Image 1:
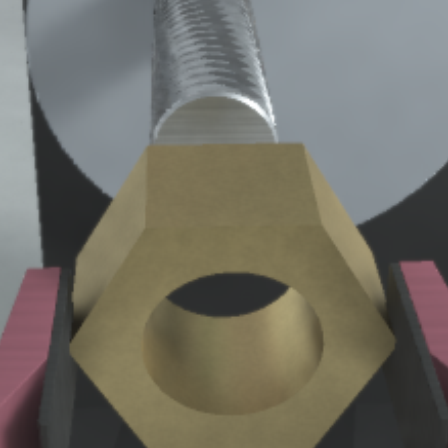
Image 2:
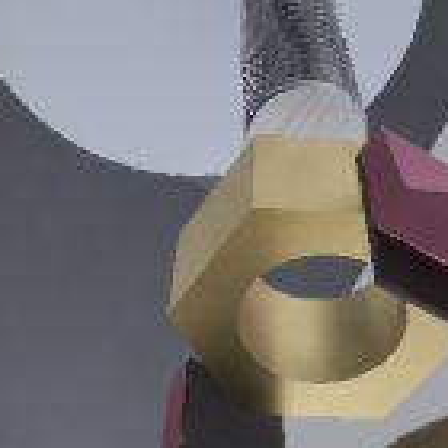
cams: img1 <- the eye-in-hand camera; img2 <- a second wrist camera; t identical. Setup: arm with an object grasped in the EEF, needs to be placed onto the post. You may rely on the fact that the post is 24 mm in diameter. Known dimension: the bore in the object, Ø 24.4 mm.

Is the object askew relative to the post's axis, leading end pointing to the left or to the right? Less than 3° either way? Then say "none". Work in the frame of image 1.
none

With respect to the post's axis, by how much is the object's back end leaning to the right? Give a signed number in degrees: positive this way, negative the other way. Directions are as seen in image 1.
0

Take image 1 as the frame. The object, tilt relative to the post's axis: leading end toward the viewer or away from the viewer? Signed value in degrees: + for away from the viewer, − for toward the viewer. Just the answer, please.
-3

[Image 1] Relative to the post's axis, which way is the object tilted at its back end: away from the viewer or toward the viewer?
away
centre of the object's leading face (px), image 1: (224, 253)
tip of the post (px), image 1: (215, 151)
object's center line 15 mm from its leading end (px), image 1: (230, 319)
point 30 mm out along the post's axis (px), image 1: (223, 244)
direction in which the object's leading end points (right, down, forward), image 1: [0.00, -0.42, 0.91]
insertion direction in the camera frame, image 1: [0.00, -0.38, 0.93]
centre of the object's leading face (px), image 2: (318, 240)
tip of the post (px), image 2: (306, 138)
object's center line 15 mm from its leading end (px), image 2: (321, 299)
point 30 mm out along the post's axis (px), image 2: (318, 233)
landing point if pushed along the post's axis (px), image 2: (305, 138)
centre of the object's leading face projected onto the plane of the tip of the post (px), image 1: (215, 152)
